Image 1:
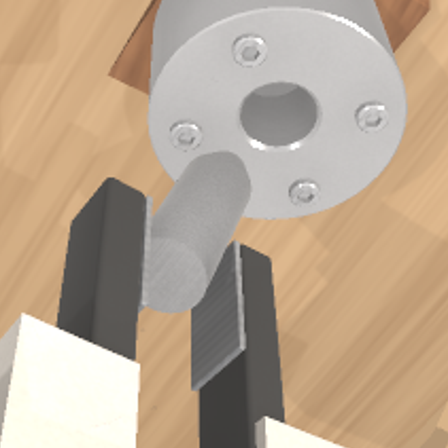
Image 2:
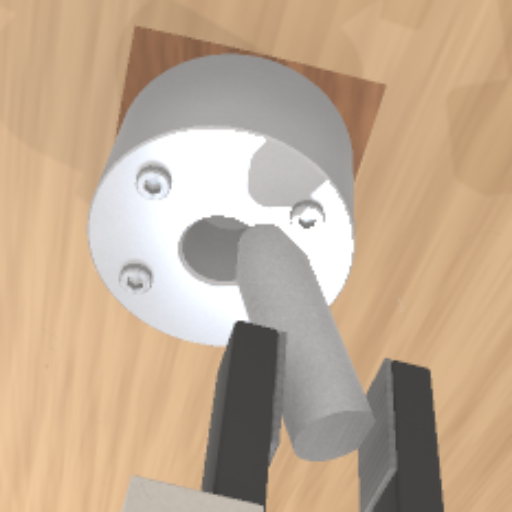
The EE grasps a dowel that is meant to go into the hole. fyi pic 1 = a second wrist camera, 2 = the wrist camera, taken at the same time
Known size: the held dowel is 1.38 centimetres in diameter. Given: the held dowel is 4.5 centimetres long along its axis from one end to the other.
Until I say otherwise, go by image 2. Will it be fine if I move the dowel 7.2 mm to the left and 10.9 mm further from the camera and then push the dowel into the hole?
No. Tilt the dowel's rear end 20 degrees to the left and 8 degrees nearer to the camera, pivoting on its tip. Then make that move, and slide it straight in.
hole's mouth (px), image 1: (279, 117)
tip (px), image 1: (225, 170)
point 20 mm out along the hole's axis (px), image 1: (287, 179)
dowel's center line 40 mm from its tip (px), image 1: (172, 262)
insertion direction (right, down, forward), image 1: [0.02, -0.62, 0.79]
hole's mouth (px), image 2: (221, 252)
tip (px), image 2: (261, 239)
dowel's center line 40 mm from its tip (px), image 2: (325, 412)
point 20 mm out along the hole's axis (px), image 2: (210, 316)
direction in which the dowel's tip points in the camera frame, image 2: [-0.29, -0.72, 0.62]
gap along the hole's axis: 9.0 mm
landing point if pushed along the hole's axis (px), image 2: (264, 212)
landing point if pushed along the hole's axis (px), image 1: (224, 143)
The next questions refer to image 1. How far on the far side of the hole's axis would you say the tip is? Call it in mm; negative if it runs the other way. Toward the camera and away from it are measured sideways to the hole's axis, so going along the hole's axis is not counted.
5.3
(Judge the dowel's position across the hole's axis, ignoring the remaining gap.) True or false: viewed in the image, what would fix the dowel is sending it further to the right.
True
